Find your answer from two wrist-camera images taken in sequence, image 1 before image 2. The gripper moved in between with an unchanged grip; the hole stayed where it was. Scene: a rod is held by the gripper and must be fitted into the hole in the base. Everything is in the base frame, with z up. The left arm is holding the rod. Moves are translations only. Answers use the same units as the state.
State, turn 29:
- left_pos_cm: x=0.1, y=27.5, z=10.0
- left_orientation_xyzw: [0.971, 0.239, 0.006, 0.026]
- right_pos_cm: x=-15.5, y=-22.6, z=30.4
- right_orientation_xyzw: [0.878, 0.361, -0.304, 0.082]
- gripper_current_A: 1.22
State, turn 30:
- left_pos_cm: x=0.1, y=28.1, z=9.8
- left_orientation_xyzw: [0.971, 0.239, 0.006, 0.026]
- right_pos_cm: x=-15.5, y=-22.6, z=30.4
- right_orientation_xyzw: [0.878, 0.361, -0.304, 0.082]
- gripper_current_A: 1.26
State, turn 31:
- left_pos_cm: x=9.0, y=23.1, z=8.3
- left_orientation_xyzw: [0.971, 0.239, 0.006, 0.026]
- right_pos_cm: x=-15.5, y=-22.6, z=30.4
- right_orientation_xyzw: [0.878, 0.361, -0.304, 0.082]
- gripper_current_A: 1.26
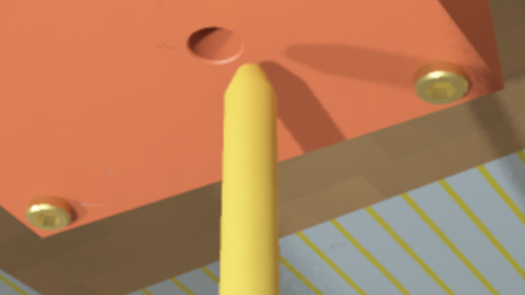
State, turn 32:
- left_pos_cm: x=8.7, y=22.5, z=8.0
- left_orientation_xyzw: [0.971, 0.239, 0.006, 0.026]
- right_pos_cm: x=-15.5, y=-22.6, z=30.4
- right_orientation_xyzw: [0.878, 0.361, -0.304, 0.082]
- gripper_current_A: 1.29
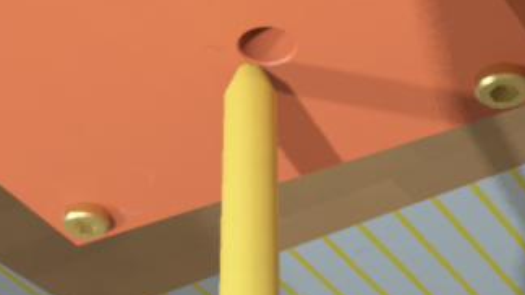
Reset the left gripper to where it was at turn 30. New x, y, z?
x=0.1, y=28.1, z=9.8
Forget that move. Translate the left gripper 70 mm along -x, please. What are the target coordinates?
x=1.7, y=22.5, z=8.0
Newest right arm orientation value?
[0.878, 0.361, -0.304, 0.082]
